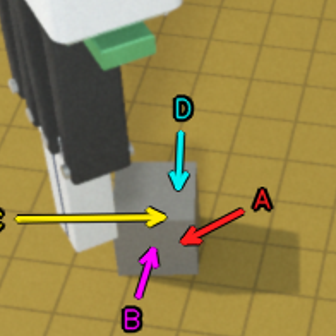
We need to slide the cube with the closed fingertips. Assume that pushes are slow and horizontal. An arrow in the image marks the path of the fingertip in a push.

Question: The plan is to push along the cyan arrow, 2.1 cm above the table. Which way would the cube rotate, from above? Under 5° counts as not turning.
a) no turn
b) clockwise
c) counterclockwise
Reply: b

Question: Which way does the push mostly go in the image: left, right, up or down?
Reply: down
